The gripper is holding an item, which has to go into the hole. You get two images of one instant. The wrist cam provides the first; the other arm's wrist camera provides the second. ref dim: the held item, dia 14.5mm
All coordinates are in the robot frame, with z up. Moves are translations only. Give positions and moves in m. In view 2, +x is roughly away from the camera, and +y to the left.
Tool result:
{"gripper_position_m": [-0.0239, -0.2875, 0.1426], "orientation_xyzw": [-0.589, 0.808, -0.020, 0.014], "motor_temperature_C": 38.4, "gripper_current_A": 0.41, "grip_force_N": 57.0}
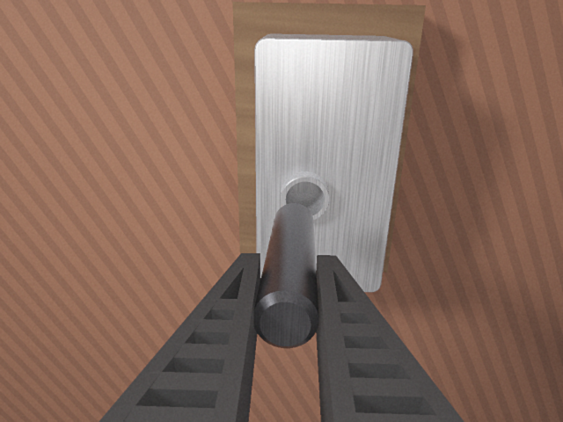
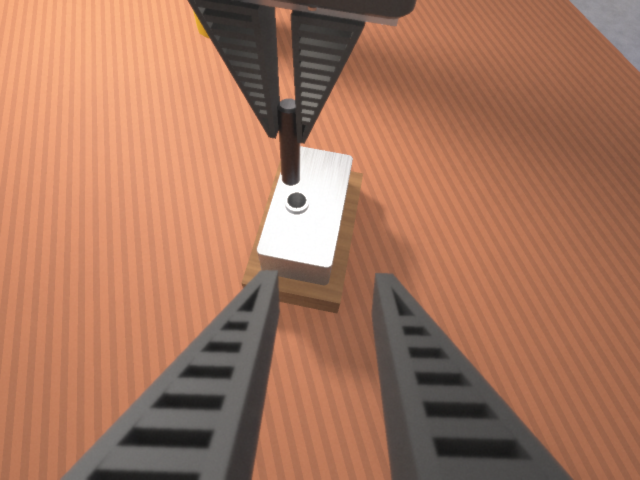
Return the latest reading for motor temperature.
38.4 C
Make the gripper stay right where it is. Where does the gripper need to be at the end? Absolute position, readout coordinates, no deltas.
[-0.0239, -0.2875, 0.1426]
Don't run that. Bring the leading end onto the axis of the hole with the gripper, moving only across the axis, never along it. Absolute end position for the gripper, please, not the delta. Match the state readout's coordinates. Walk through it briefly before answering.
Now at [-0.0239, -0.2875, 0.1426]
Move by [-0.0030, -0.0040, 0.0000]
x: -0.0239 - 0.0030 = -0.0269
y: -0.2875 - 0.0040 = -0.2915
z: 0.1426 + 0.0000 = 0.1426
Final answer: [-0.0269, -0.2915, 0.1426]
